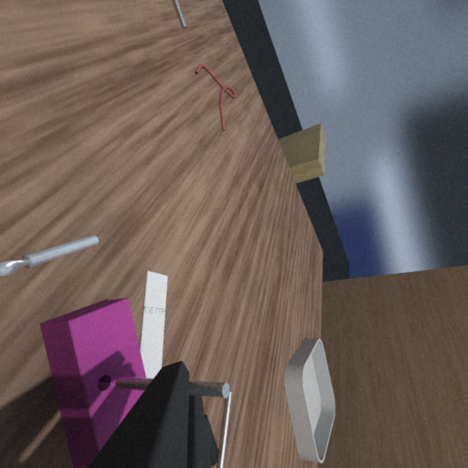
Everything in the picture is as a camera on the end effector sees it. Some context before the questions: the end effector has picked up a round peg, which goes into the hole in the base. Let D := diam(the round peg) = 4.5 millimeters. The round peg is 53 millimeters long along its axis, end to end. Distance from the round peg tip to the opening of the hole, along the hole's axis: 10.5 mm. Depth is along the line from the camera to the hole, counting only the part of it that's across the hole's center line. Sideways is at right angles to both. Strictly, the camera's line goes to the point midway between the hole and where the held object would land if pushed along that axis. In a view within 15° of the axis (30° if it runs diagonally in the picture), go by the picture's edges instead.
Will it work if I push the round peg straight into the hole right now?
Yes. It's lined up and straight, so slide it straight in.
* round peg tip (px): (119, 382)
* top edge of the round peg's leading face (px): (121, 376)
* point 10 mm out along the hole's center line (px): (119, 383)
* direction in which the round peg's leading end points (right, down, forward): [-0.86, 0.20, 0.47]
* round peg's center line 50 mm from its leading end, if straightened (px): (219, 389)
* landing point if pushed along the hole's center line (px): (103, 381)
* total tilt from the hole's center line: 0 deg
